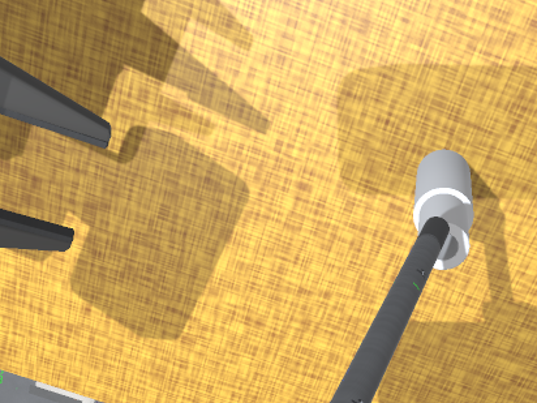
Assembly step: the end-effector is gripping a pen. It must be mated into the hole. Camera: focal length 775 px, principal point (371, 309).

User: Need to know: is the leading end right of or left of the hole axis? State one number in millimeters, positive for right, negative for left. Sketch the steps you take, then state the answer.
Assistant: Leading end at (437, 226), hole at (443, 247)
Gap along the axis ≈ 12.4 mm
Pushed straight in, it lands at (437, 210)
Its miss has a component of 5.8 px left
Scale that way ≈ 3.27 px/mm
Offset = 5.8 / 3.27 = 1.8 mm
So: -1.8

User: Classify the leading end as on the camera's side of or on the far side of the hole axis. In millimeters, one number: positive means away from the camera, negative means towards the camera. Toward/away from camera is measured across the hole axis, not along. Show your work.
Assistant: Leading end at (437, 226), hole at (443, 247)
Gap along the axis ≈ 12.4 mm
Pushed straight in, it lands at (437, 210)
Its miss has a component of 37.0 px towards the camera
Scale that way ≈ 2.99 px/mm
Offset = 37.0 / 2.99 = 12.4 mm
So: -12.4

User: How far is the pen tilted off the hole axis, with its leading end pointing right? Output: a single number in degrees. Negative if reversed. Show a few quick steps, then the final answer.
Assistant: Leading end at (437, 226)
50 mm back along its center line: (394, 315)
If it were straight, that would be at (435, 315)
The difference has a component of 42.0 px left
At about 4.26 px/mm, that's 42.0 / 4.26 = 9.9 mm
Its rear end leans asin(9.9 / 50) = 11° that way, so its leading end points right
So: 11
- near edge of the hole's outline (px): (443, 233)
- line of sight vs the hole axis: 26°
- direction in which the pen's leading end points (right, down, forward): [0.28, -0.50, 0.82]
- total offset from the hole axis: 12.5 mm
